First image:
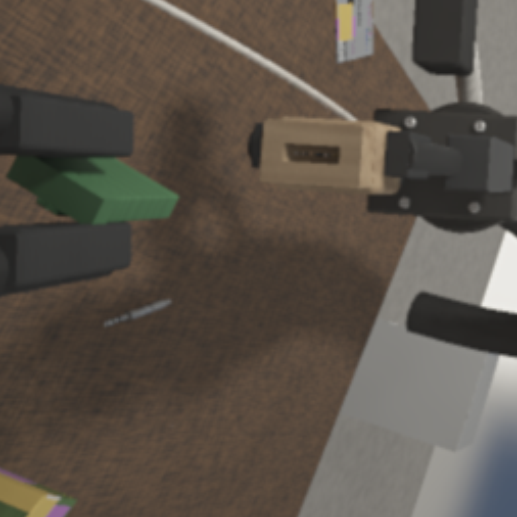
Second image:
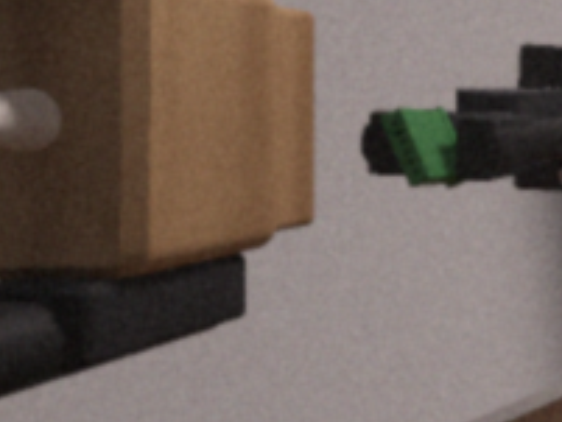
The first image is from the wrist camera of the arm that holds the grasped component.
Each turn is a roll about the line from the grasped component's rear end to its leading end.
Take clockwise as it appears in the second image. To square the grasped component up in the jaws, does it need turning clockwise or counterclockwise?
Clockwise
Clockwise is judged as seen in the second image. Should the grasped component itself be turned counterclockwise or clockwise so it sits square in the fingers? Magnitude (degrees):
Clockwise, 28.4°
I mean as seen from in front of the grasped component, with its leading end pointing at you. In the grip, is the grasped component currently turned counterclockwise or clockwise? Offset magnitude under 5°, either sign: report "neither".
Counterclockwise
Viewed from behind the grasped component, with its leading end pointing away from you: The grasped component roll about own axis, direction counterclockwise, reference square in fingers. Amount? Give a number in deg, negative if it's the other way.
-28.4
